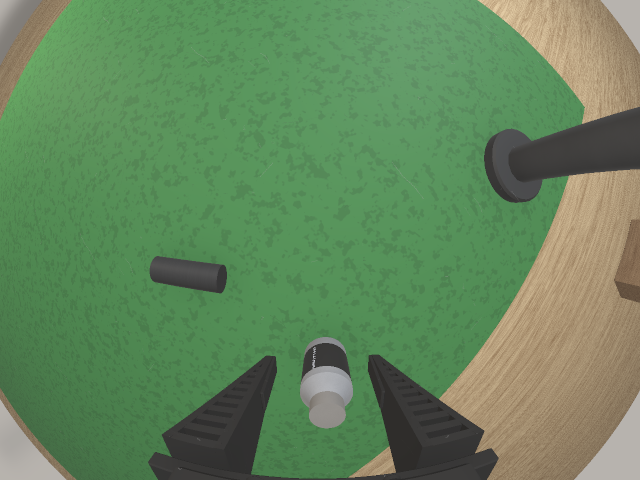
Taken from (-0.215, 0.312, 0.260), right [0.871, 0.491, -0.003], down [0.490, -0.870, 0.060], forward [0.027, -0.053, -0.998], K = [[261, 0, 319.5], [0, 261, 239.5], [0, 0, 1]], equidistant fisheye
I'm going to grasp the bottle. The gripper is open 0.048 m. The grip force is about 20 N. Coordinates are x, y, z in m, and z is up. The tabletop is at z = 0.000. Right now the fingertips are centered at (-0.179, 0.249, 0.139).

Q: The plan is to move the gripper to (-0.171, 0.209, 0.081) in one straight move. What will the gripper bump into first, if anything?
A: Nothing
